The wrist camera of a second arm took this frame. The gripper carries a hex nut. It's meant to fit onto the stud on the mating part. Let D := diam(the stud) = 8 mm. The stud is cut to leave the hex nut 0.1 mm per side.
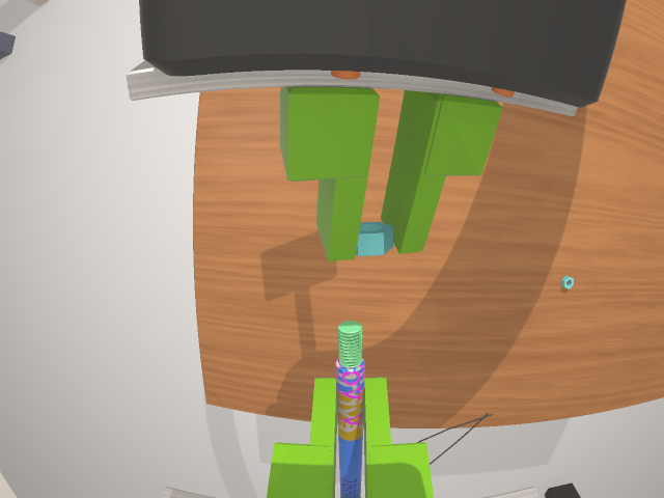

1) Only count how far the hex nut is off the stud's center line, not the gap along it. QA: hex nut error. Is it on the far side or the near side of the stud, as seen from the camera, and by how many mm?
Far side, 3.5 mm
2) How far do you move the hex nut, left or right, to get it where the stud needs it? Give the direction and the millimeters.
6.0 mm left
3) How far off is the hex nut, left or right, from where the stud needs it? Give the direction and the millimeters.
6.0 mm right
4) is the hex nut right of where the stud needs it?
yes
